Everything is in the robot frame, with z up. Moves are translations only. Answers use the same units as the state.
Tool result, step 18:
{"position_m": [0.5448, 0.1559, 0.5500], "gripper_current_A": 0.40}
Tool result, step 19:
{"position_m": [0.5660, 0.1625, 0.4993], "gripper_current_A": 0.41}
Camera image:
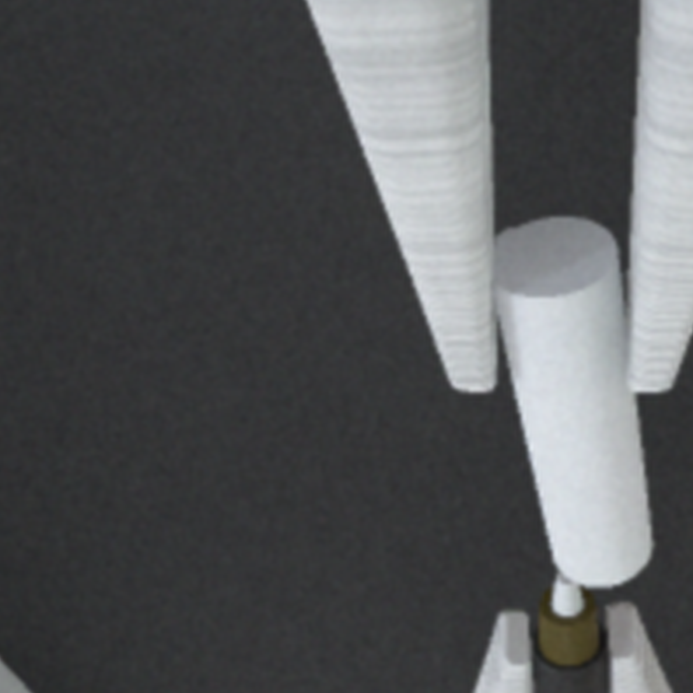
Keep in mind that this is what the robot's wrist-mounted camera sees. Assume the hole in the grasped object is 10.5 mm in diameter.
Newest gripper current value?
0.41 A

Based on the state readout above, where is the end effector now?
[0.5660, 0.1625, 0.4993]
